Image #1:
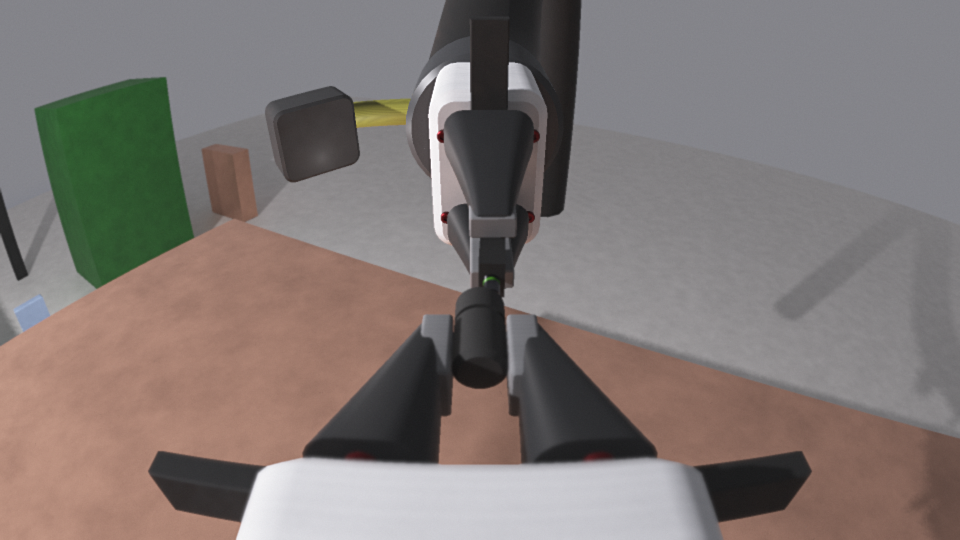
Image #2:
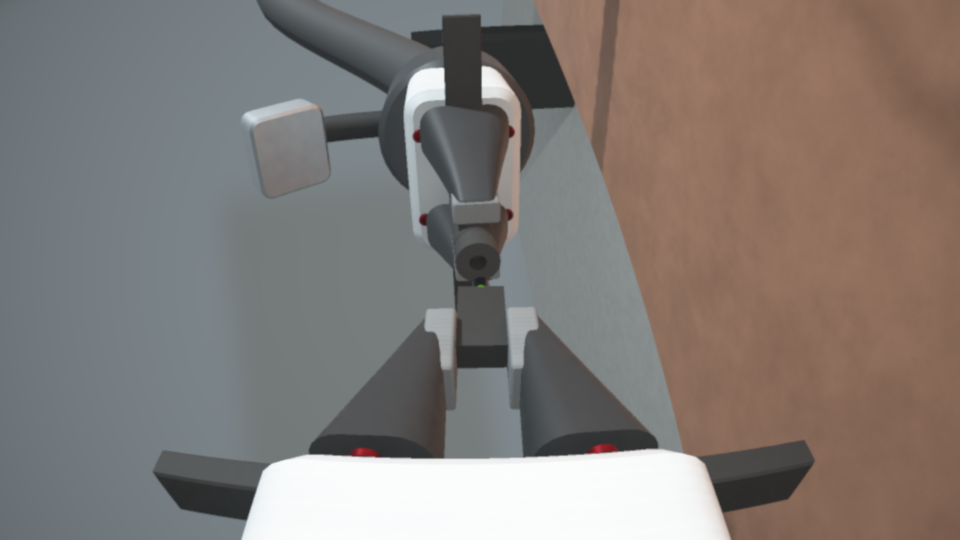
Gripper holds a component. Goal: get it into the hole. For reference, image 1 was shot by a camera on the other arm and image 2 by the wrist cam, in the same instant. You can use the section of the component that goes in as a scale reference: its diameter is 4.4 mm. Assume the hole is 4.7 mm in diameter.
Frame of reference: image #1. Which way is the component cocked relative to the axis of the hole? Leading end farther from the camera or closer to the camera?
farther

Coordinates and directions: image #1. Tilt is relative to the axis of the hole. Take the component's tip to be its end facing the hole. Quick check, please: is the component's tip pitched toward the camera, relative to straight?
No

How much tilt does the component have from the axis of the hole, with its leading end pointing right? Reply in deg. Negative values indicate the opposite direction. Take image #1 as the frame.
-2

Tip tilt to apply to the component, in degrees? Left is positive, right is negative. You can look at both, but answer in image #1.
-2°
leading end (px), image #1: (491, 295)
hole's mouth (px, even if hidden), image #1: (480, 307)
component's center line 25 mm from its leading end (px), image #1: (492, 241)
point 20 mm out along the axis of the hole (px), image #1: (480, 265)
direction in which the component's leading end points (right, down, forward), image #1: [-0.04, 0.60, -0.80]
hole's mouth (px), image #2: (478, 262)
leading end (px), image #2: (480, 283)
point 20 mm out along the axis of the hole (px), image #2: (486, 308)
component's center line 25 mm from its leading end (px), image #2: (482, 350)
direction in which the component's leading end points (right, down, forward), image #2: [-0.01, -0.58, 0.82]
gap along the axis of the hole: 5 mm
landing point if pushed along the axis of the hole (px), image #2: (478, 271)
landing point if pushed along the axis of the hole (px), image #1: (491, 307)
